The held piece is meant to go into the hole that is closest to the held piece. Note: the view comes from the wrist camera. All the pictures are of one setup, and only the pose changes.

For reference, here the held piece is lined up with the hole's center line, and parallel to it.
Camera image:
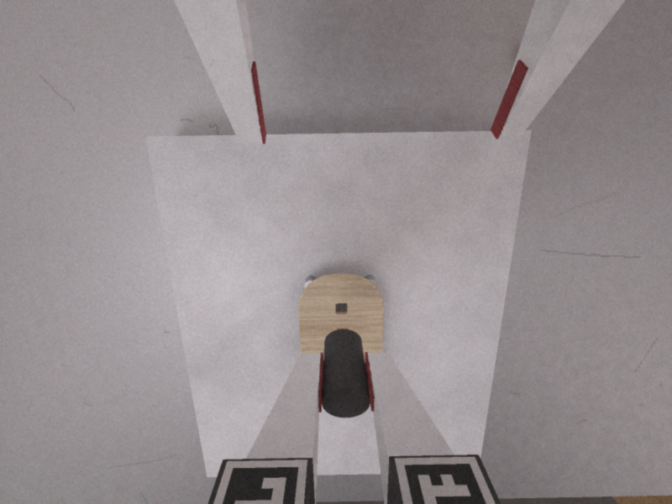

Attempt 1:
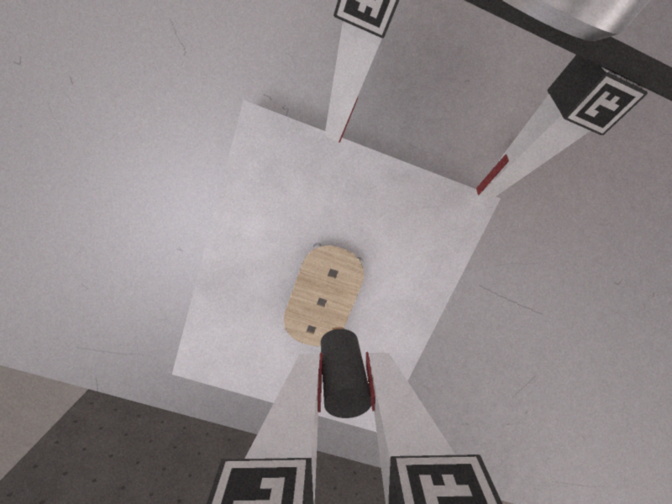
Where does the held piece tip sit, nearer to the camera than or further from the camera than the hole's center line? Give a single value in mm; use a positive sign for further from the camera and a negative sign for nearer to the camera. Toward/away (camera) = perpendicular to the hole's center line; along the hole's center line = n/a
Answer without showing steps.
-4.6

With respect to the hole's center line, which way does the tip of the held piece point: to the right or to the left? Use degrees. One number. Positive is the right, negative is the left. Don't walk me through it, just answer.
-4
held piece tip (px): x=337, y=329

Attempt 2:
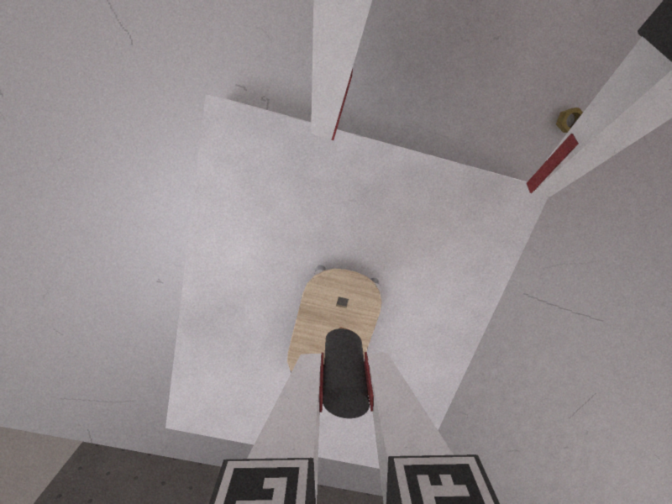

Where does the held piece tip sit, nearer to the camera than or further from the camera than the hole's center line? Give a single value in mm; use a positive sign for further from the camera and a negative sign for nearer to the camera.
-2.9

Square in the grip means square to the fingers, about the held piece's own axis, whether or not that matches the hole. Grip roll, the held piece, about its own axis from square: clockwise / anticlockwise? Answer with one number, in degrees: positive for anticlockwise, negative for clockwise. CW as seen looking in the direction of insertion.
-20

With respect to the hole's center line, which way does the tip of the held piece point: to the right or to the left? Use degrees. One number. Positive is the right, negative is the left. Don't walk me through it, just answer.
0
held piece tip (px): x=343, y=330

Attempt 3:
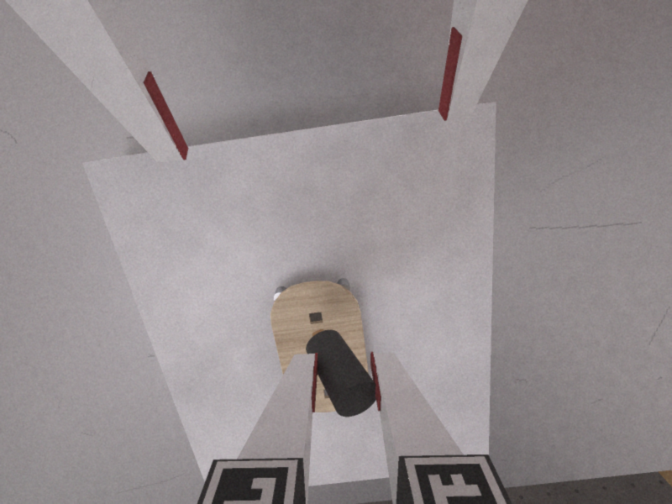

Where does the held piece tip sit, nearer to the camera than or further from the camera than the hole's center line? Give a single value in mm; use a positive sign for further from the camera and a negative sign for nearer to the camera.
0.6

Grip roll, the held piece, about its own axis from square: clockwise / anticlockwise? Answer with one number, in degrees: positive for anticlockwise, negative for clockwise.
15

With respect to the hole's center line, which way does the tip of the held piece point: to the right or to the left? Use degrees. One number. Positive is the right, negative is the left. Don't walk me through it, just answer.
-19
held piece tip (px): x=317, y=333

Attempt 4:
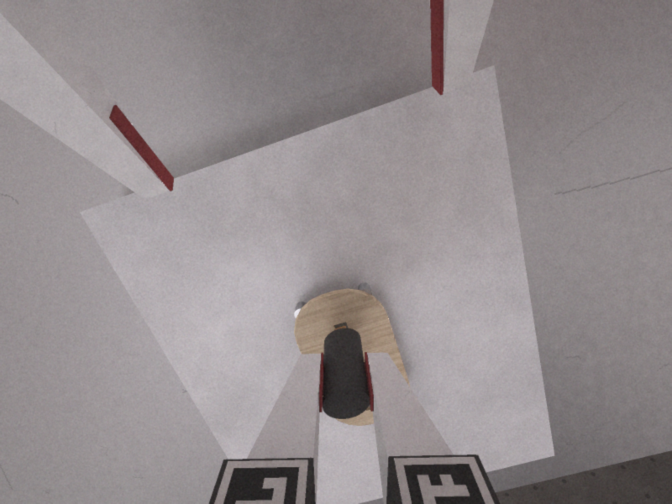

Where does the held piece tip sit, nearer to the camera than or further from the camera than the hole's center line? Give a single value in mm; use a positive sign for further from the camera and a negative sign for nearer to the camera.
-0.1

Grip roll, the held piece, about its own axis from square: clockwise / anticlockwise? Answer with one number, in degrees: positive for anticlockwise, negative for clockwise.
17

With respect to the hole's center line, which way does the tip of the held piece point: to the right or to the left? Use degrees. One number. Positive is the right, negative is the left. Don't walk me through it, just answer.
0
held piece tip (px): x=341, y=329

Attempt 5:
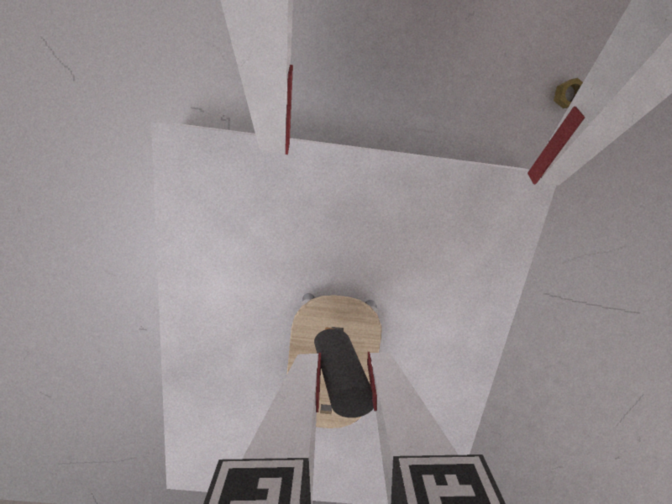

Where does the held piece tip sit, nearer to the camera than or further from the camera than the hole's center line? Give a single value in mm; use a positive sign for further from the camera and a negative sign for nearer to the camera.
-5.3

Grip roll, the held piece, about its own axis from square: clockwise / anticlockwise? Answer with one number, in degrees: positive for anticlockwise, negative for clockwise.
-20

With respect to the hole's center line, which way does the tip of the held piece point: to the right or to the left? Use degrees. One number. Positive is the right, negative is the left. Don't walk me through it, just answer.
-12
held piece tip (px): x=328, y=330

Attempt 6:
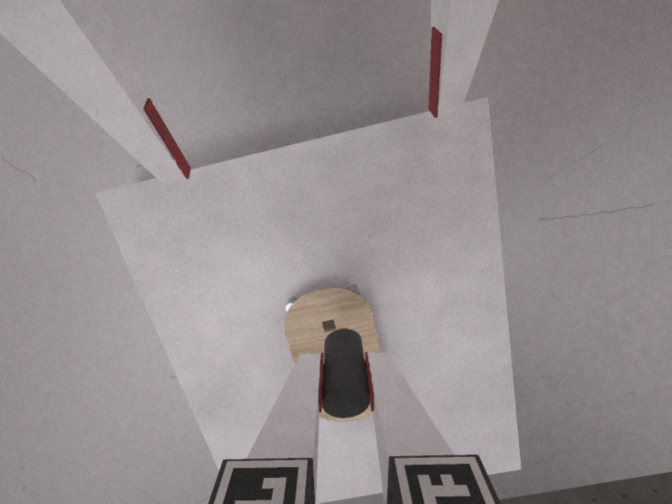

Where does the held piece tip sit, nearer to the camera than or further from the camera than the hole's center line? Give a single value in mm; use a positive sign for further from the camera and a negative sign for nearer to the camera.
-2.6

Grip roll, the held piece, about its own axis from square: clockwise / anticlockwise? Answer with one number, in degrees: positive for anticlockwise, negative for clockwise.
10

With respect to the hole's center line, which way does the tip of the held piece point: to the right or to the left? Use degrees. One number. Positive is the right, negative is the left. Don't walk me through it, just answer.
-1
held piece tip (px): x=342, y=330

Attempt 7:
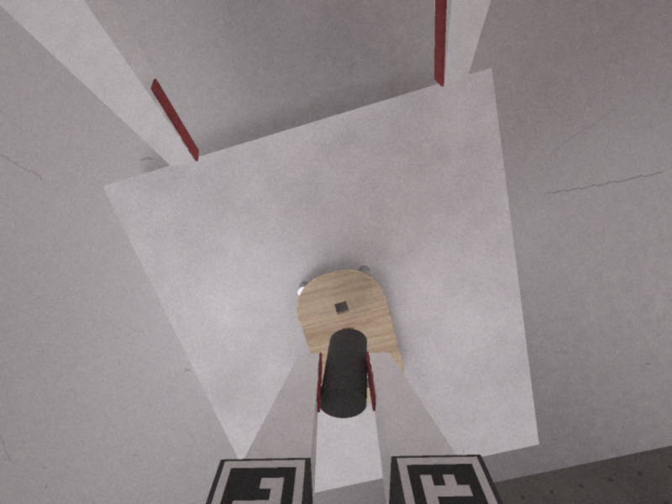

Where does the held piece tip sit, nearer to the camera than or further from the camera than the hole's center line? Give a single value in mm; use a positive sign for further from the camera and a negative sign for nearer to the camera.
3.9

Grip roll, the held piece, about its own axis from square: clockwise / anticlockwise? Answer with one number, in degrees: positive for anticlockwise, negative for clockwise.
7

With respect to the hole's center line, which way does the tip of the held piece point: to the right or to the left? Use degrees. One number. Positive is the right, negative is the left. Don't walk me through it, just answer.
5
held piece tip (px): x=349, y=329
